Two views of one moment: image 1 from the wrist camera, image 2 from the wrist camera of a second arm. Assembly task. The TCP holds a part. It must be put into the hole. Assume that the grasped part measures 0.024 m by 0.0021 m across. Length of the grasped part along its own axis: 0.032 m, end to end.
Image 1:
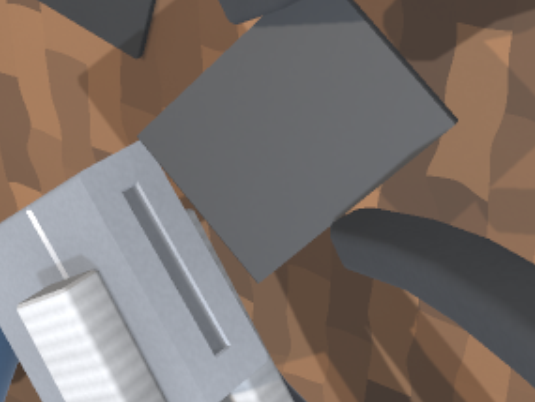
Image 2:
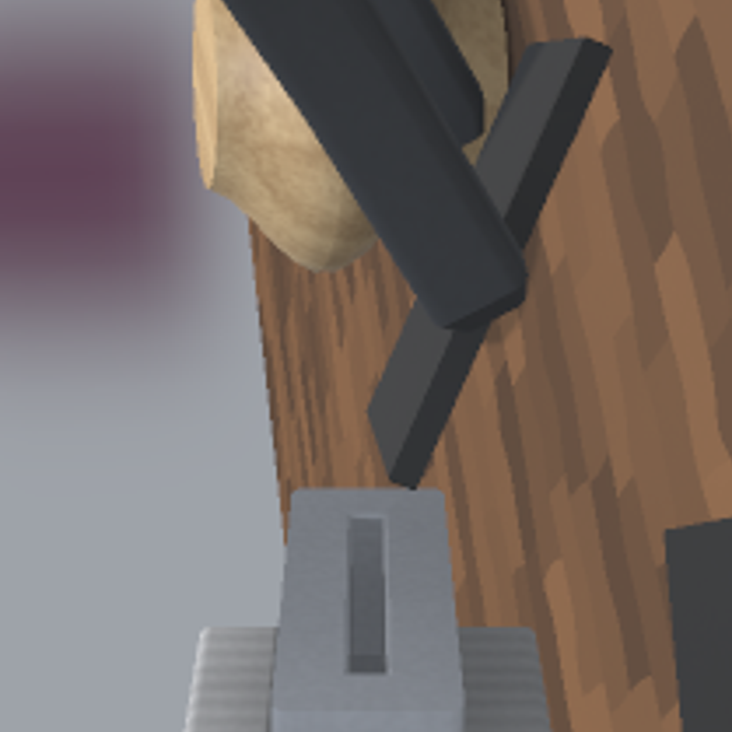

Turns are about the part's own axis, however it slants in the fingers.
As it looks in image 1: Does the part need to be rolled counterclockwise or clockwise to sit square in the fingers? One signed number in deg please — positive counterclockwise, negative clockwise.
6.0
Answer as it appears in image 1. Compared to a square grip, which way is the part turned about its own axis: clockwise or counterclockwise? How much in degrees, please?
6.0° clockwise
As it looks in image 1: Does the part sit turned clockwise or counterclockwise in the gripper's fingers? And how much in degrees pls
6.0° clockwise
